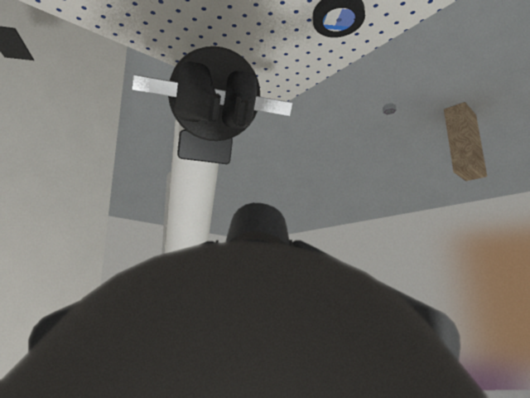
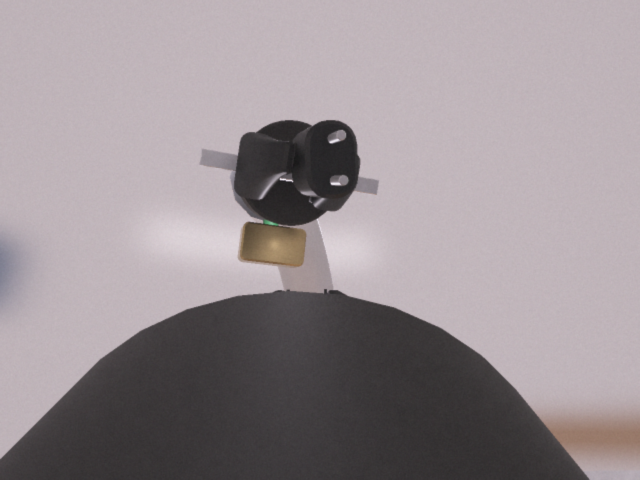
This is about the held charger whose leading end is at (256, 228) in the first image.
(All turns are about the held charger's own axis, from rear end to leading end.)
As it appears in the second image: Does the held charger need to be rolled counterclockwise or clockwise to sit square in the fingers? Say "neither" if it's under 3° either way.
clockwise
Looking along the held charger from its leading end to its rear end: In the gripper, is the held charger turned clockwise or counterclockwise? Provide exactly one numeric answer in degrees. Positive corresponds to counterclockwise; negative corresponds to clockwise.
13
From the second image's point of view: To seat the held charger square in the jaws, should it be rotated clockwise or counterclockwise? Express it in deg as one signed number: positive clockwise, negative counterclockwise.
13
